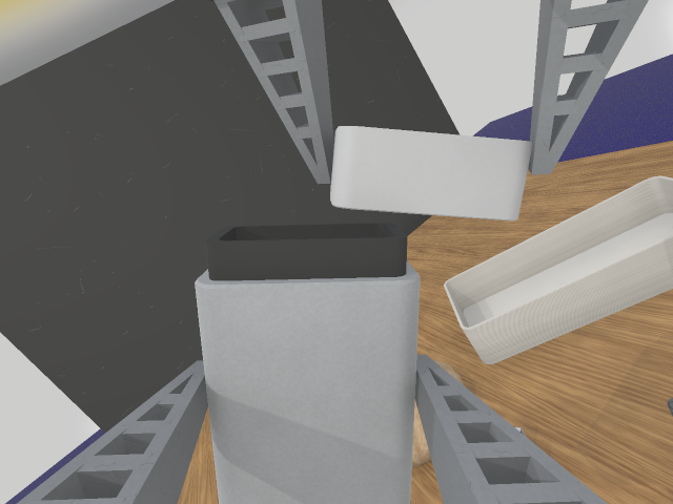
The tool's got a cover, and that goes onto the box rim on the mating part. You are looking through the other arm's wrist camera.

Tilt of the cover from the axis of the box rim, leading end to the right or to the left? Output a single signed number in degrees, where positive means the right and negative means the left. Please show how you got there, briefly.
Leading end at [417, 208]
10 mm back along its center line: [422, 169]
If it were straight, that would be at [419, 169]
The difference has a component of 3.7 px to the right
At about 4.01 px/mm, that's 3.7 / 4.01 = 0.9 mm
Its tail end leans asin(0.9 / 10) = 5° that way, so its leading end points to the left
Answer: -5
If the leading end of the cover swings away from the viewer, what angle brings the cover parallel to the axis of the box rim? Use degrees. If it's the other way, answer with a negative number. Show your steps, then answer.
If it were straight, the cover would be seen about 83° from end-on
It's seen about 84° from end-on
Its tail end leans 84 - 83 = 1° away from the viewer, so its leading end points toward the viewer
Answer: 1
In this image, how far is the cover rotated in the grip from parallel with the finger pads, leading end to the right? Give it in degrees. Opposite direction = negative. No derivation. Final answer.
-8
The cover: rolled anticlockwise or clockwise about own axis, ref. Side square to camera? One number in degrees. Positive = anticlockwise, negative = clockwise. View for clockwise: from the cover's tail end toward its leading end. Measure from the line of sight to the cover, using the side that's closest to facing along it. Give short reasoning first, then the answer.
Across its leading end, its midline runs from [330, 202] to [501, 215]
Square to the camera, that would run from [333, 200] to [510, 218]
So it's rolled about 16° anticlockwise
Answer: 16
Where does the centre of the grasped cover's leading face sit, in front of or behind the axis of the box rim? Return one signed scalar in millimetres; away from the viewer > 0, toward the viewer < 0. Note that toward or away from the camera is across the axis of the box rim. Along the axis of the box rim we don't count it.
17.6
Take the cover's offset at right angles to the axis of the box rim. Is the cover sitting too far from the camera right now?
Yes
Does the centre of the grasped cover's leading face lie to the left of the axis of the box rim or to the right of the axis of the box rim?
right
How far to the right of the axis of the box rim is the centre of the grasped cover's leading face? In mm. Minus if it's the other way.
26.0
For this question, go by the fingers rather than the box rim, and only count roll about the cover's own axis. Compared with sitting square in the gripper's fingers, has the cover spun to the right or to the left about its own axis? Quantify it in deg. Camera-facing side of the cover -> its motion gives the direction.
right, 22°
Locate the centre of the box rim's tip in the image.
[308, 231]
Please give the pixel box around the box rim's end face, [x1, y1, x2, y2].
[201, 222, 410, 242]
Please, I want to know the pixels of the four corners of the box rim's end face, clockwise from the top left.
[201, 242], [226, 225], [392, 222], [410, 238]
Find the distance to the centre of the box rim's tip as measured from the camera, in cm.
8.1 cm
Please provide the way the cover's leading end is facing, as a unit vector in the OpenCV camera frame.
[-0.08, 0.97, 0.23]
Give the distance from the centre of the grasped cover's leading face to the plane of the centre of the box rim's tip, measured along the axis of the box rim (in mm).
2.7 mm
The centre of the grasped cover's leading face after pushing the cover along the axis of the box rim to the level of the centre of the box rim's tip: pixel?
[417, 218]
